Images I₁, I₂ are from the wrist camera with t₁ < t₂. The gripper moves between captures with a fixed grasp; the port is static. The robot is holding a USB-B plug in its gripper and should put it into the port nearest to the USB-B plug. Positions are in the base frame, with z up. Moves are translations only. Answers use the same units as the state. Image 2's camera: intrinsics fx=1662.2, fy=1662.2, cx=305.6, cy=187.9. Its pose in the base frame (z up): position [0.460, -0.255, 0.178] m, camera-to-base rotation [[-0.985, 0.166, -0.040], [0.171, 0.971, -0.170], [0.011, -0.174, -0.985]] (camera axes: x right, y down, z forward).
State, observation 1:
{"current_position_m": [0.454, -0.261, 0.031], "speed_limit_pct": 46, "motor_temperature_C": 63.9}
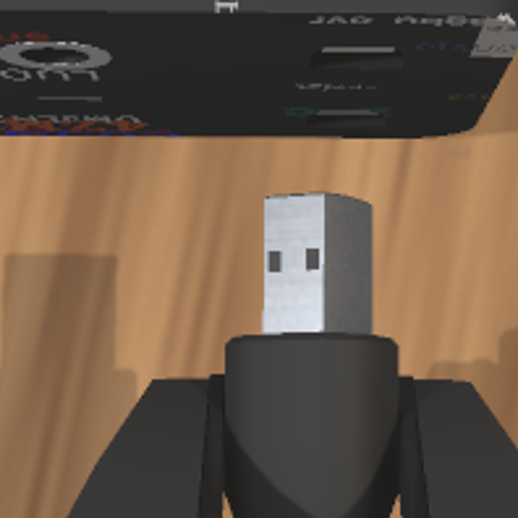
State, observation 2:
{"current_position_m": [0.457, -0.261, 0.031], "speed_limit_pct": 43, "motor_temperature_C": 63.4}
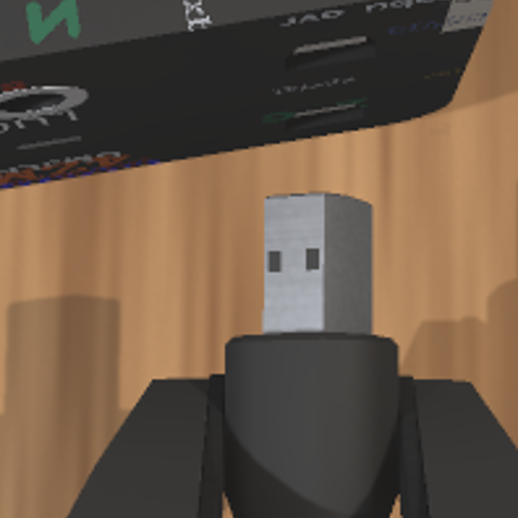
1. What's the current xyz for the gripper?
[0.457, -0.261, 0.031]
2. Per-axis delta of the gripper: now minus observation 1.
[0.003, 0.000, 0.000]
